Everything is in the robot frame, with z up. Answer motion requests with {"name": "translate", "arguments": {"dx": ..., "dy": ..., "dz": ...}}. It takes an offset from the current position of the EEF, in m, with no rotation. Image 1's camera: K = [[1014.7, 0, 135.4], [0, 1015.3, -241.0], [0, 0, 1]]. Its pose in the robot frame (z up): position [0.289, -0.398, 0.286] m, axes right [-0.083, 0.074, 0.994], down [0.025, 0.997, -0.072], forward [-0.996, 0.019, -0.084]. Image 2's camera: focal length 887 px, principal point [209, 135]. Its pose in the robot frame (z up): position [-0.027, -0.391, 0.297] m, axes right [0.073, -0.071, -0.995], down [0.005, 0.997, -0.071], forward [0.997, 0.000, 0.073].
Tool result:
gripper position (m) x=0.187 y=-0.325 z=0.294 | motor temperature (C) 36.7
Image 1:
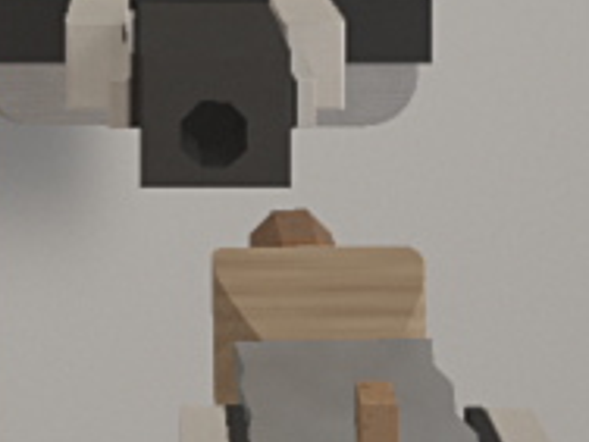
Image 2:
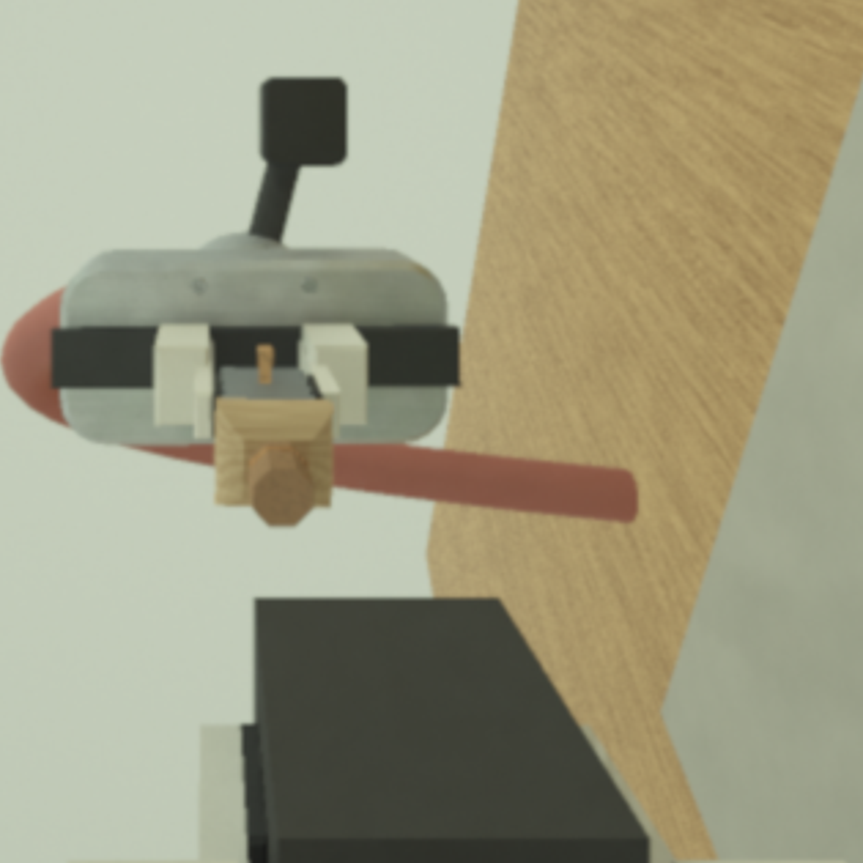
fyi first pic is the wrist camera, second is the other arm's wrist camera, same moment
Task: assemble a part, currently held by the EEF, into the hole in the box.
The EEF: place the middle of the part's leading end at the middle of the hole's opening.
{"name": "translate", "arguments": {"dx": -0.055, "dy": 0.005, "dz": -0.012}}
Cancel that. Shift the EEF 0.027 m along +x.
{"name": "translate", "arguments": {"dx": 0.027, "dy": 0.000, "dz": 0.000}}
